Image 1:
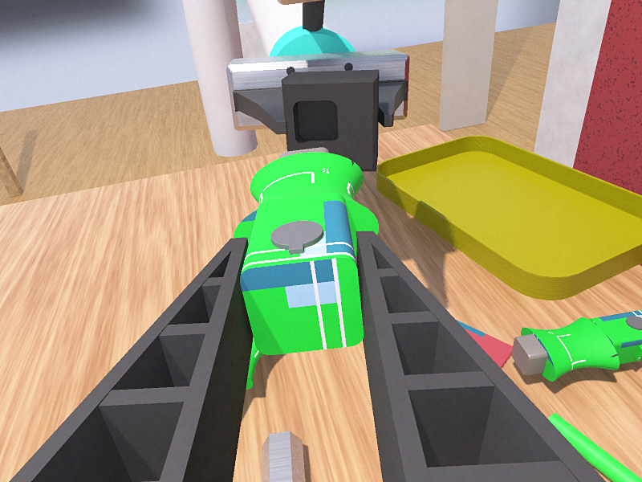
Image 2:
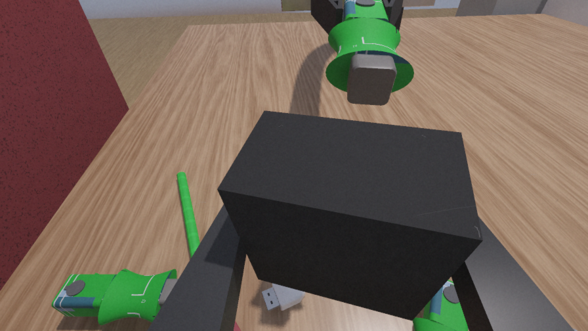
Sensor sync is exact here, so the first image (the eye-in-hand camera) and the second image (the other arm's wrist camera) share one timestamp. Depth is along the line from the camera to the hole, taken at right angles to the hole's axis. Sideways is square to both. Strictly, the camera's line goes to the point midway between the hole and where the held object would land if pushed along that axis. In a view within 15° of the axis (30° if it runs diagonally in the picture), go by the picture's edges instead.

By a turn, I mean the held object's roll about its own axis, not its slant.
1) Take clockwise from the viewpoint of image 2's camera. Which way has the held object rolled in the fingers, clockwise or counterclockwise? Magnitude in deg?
4 degrees clockwise
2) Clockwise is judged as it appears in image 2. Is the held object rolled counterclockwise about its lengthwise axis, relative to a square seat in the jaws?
No
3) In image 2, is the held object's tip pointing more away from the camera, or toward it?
Toward
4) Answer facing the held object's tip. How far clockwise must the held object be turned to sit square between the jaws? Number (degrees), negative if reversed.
-4
